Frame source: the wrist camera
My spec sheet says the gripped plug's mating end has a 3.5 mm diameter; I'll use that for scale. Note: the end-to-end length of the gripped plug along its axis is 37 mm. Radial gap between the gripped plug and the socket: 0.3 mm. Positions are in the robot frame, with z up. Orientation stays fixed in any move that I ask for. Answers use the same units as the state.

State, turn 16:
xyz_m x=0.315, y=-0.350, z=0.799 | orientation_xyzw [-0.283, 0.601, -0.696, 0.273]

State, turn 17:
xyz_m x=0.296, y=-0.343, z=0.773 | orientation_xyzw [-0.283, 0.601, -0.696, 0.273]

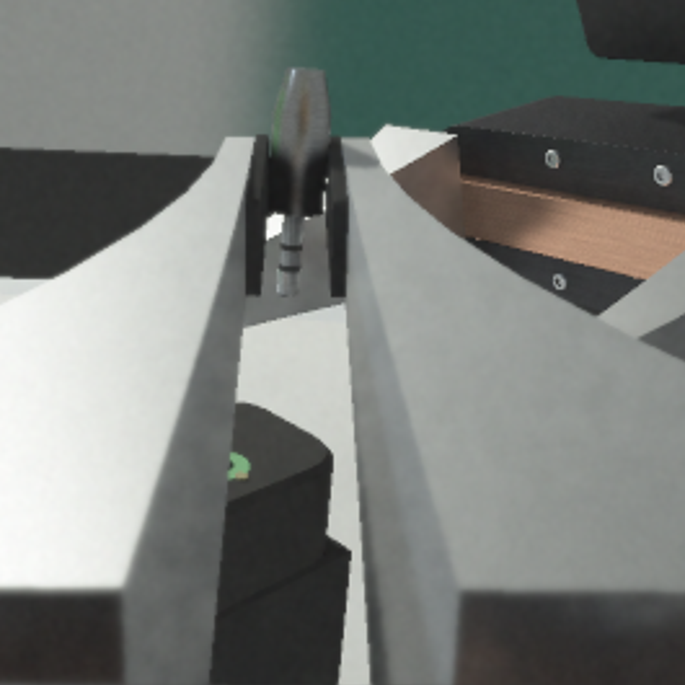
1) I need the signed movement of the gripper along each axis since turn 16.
x=-0.019, y=0.007, z=-0.026

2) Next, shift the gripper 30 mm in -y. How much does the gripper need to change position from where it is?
x=0.000, y=-0.030, z=0.000

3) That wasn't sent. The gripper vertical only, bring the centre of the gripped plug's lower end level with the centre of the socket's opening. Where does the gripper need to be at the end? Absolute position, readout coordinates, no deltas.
x=0.296, y=-0.343, z=0.746
